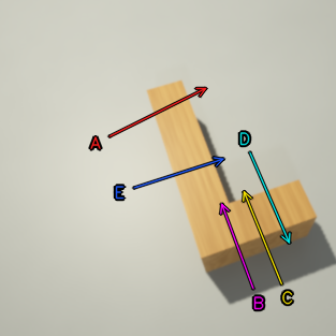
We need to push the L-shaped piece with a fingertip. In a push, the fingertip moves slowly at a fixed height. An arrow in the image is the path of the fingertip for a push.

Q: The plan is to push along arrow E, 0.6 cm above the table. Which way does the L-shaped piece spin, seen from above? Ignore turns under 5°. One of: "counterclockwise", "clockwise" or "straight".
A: clockwise
